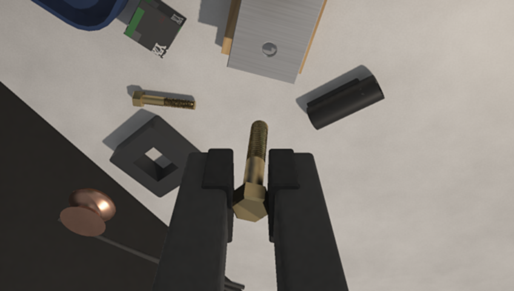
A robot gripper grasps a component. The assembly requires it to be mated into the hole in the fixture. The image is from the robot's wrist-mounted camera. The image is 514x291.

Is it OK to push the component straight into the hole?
Yes. It's lined up and straight, so push it straight in.

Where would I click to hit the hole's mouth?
(268, 49)

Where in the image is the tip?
(259, 126)

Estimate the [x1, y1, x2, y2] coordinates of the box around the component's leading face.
[251, 119, 268, 133]

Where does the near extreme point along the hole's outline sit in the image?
(269, 42)

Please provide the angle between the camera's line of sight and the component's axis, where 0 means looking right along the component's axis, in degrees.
36

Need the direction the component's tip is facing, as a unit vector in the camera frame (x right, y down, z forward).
[0.07, -0.62, 0.78]

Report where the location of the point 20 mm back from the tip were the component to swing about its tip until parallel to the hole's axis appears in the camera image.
(255, 165)

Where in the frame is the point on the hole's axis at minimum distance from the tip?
(259, 126)

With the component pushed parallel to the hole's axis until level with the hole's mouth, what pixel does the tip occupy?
(268, 49)
